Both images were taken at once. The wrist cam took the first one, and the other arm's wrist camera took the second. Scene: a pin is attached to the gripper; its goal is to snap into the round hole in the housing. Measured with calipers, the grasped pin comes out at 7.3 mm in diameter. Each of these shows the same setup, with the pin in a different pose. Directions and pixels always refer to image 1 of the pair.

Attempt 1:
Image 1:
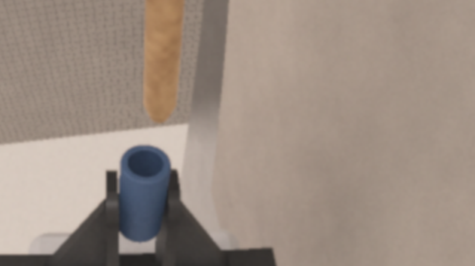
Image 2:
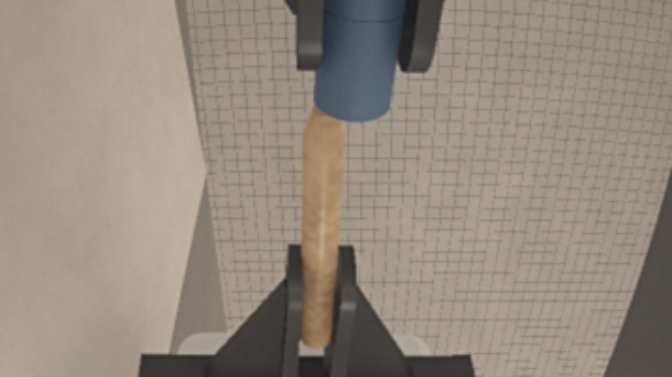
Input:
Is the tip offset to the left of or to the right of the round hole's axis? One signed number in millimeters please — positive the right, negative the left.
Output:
2
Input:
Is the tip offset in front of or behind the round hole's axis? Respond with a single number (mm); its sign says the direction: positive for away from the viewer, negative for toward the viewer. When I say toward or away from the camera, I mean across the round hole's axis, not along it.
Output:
8

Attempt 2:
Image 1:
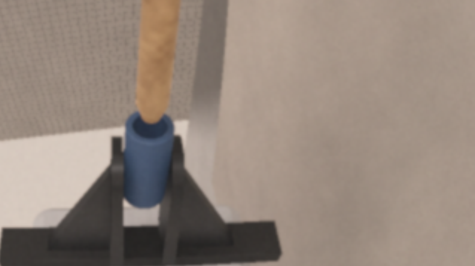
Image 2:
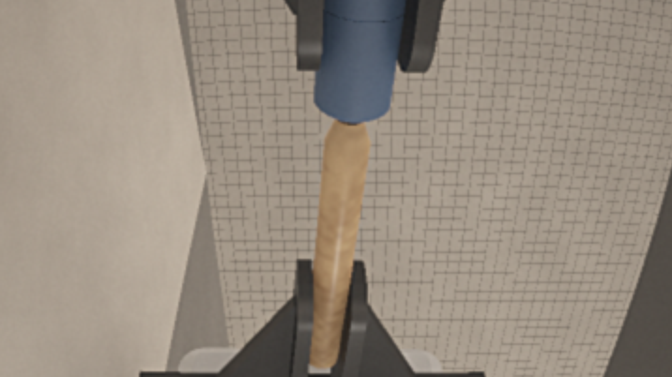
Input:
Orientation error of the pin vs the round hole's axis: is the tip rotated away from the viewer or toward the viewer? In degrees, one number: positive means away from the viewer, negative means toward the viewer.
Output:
0
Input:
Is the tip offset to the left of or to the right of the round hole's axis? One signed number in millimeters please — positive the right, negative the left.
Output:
0
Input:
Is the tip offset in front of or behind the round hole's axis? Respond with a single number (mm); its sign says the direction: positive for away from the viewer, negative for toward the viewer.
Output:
0
